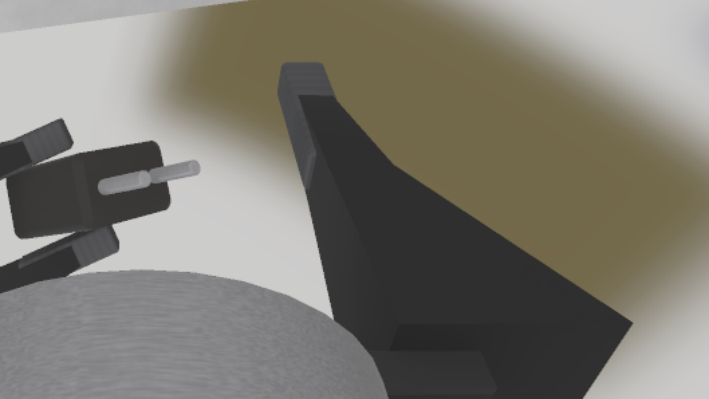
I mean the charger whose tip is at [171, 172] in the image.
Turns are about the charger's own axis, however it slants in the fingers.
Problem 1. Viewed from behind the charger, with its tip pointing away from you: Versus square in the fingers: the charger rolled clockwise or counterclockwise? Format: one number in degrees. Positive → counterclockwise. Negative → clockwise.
16.8
